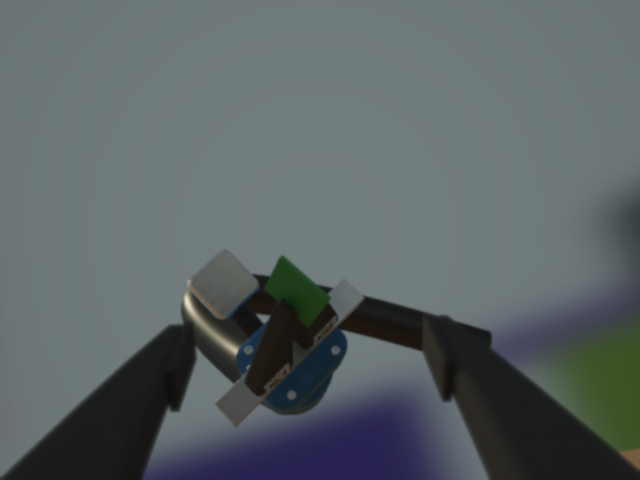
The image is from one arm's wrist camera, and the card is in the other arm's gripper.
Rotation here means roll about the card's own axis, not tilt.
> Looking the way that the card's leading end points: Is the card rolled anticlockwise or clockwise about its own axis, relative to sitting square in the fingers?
clockwise
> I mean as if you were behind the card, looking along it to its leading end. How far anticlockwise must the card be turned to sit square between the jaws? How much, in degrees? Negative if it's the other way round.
4.7
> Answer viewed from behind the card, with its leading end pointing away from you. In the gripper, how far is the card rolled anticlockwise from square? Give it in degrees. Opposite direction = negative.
-4.7
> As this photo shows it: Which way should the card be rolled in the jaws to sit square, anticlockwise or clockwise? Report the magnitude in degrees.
4.7° clockwise
